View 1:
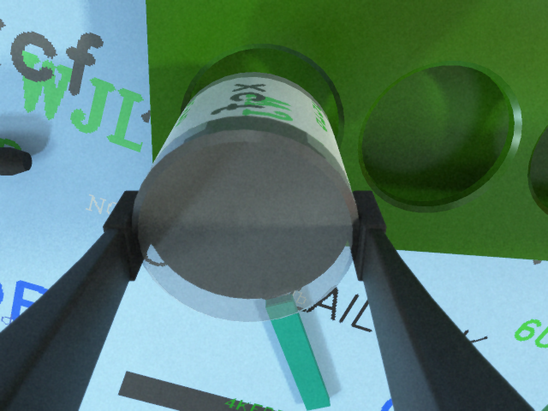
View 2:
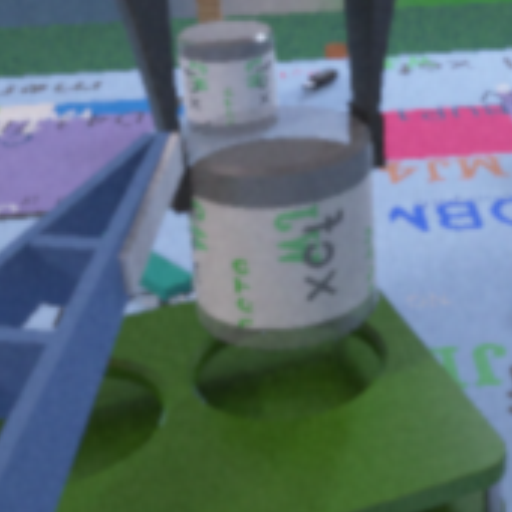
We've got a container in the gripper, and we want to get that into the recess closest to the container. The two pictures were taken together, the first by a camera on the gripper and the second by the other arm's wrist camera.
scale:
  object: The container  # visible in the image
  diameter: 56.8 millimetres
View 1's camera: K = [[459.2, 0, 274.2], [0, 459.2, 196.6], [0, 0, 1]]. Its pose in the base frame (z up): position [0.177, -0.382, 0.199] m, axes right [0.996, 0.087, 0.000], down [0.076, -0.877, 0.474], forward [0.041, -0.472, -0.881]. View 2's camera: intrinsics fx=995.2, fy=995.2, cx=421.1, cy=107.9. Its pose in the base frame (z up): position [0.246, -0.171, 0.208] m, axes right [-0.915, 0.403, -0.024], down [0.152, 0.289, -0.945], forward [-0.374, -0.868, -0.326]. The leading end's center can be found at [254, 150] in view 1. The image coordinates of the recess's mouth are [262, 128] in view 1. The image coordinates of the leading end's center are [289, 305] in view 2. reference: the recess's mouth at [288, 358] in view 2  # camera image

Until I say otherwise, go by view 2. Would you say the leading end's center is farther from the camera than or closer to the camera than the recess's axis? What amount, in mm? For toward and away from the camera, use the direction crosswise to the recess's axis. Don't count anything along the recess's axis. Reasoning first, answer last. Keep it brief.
View 2: leading end at [289, 305], recess at [288, 358]
View 1: leading end at [254, 150], recess at [262, 128]
Let g be the gap along the axis, d the offset away from view 2's camera, and s the offset to the right in view 2
s ≈ 1.6 mm
In view 2 it looks 16.5 mm out along the axis: 0.84 g + 0.54 d = 16.5
In view 1 it looks 8.0 mm out along the axis: 0.34 g + 0.91 d - 0.24 s = 8.0
Solving: g = 18.1 mm, d = 2.5 mm
Answer: 2.5 mm farther
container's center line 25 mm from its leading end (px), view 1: [251, 181]
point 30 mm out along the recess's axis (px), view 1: [260, 159]
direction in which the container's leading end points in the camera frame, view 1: [0.00, -0.47, 0.88]
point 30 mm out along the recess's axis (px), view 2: [281, 275]
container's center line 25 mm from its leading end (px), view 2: [283, 234]
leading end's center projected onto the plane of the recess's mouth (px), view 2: [293, 353]
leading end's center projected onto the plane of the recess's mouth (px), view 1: [256, 132]

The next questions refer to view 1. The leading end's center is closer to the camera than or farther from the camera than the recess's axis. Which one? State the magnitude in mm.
2.0 mm farther
